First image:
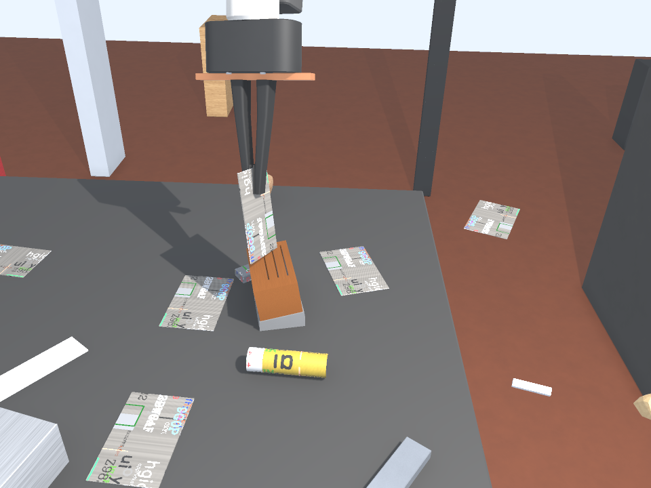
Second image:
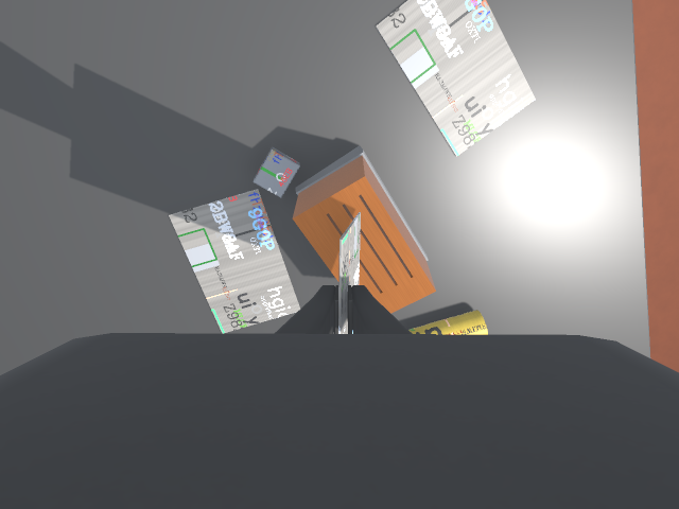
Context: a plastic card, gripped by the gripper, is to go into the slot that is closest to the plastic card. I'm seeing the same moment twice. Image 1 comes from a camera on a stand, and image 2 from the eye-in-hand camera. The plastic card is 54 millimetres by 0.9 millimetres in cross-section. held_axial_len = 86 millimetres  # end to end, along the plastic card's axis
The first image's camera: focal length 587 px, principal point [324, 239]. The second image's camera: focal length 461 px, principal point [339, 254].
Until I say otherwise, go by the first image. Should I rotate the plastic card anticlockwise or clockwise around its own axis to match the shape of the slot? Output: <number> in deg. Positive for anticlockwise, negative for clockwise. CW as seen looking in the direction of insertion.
32
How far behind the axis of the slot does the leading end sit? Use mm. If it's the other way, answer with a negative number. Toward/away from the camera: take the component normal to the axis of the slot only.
-1.2
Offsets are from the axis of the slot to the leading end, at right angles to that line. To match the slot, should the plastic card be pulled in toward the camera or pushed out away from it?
Pushed out
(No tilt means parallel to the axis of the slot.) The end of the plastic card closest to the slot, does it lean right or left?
It leans left.
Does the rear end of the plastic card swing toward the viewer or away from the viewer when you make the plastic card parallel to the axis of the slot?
toward
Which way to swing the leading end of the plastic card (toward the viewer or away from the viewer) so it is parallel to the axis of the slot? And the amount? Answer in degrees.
18° away
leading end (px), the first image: [264, 255]
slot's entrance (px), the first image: [265, 263]
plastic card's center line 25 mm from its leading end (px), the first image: [260, 230]
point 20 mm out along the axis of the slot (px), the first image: [261, 247]
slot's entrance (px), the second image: [355, 255]
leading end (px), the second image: [358, 266]
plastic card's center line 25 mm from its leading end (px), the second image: [354, 278]
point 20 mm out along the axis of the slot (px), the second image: [356, 275]
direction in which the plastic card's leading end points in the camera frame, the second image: [0.11, -0.19, 0.98]
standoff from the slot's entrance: 10.4 mm
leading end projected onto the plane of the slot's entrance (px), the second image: [358, 256]
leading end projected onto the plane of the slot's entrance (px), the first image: [266, 264]
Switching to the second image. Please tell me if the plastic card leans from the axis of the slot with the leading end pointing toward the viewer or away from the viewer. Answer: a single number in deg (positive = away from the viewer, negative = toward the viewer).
18
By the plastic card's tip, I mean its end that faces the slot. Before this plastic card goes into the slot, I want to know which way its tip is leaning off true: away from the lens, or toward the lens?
Away from the lens
